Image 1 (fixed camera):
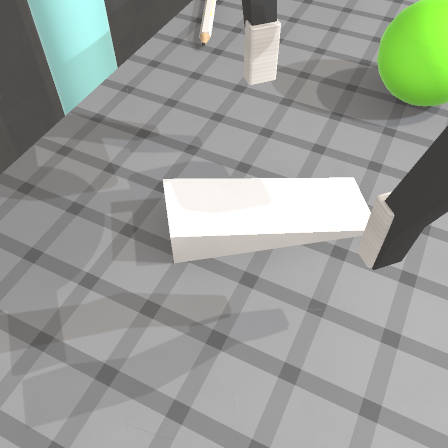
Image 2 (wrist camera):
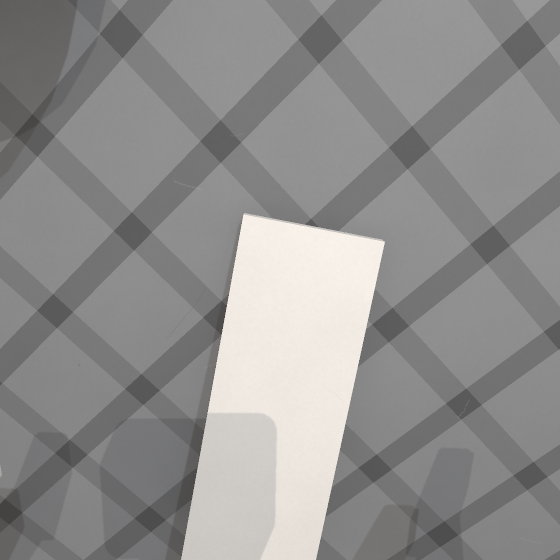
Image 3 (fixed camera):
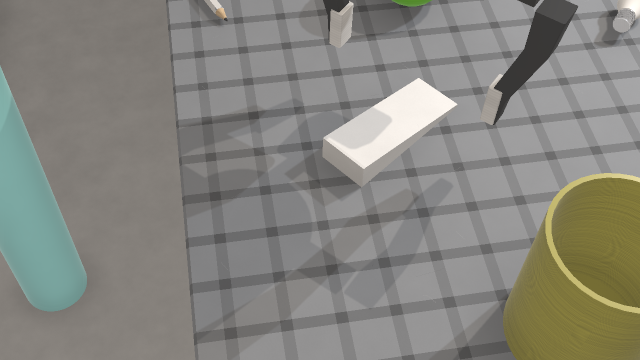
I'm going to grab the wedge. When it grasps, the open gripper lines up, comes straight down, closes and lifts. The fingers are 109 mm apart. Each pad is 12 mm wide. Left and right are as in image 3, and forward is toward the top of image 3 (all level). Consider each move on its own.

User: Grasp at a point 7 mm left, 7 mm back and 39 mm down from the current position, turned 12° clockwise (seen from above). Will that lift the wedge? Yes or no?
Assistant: Yes

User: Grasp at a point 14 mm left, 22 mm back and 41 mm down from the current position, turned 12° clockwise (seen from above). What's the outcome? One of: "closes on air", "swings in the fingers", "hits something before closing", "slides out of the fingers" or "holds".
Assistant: holds

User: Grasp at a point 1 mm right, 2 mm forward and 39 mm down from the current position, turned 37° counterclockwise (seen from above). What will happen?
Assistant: It slips out of the fingers as they lift.

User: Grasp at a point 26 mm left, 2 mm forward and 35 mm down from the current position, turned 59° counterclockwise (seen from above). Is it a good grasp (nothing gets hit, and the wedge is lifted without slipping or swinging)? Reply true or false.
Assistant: false

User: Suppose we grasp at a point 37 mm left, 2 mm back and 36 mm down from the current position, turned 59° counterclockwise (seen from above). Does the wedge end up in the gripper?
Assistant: No

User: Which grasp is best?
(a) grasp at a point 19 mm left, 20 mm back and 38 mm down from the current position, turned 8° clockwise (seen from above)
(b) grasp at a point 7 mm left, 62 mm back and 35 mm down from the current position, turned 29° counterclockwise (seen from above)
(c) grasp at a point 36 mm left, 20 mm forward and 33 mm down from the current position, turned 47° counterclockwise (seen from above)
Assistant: (a)

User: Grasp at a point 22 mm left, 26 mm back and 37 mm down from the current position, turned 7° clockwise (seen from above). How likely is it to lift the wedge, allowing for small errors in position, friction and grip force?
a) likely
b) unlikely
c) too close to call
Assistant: a

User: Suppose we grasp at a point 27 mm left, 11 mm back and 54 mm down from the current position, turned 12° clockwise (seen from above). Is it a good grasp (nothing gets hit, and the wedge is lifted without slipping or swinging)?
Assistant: No.

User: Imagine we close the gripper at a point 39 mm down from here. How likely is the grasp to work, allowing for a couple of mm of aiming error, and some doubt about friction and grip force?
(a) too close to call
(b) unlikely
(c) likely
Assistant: a
